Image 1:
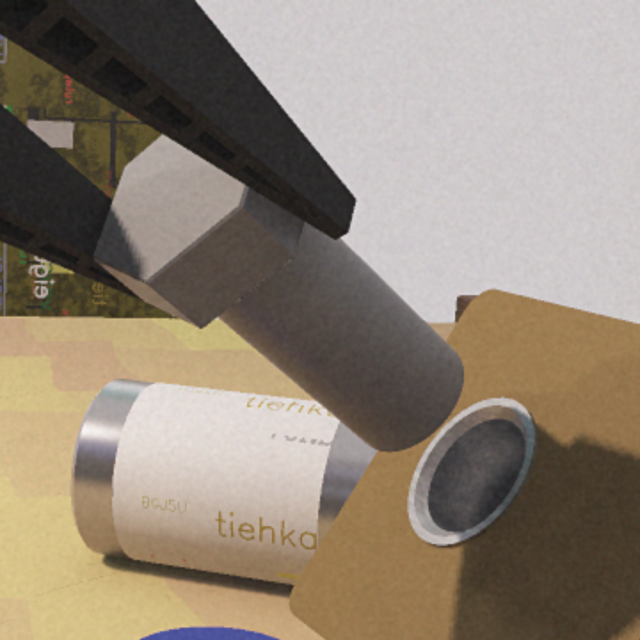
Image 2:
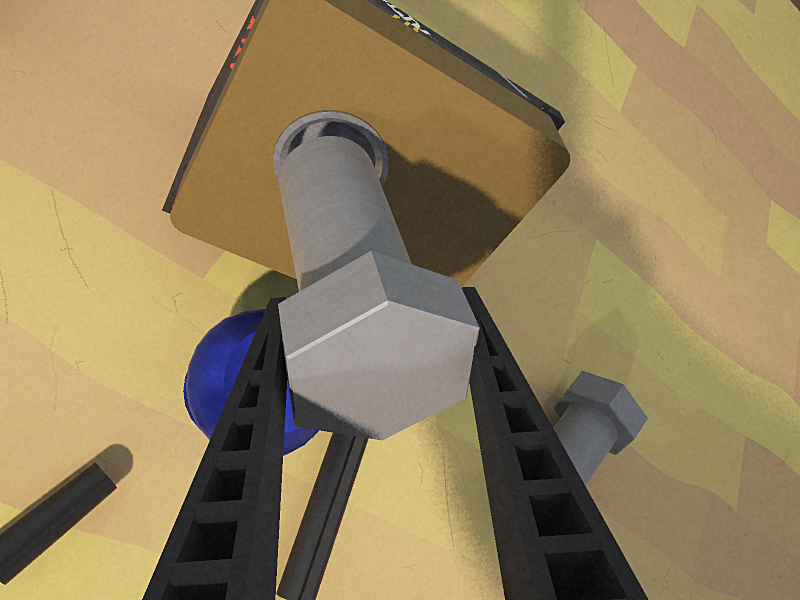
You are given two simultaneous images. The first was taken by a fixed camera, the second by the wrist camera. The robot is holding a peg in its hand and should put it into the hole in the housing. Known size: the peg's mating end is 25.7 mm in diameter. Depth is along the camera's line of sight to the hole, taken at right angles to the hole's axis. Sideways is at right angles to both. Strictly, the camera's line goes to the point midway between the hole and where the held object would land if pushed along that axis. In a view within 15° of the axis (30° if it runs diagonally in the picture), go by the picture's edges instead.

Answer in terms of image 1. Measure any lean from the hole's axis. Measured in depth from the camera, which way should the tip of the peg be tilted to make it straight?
Toward the camera

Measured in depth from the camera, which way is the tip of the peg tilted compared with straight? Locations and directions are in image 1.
Away from the camera

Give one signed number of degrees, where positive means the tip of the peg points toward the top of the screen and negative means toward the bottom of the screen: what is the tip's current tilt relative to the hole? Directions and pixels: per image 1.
-5

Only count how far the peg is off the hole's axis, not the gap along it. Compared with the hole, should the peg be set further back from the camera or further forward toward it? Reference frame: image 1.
Further forward

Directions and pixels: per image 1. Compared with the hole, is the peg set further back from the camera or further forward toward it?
Further back

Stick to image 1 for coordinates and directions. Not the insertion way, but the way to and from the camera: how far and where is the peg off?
4.8 mm too far from the camera

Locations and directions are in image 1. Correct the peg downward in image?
Yes
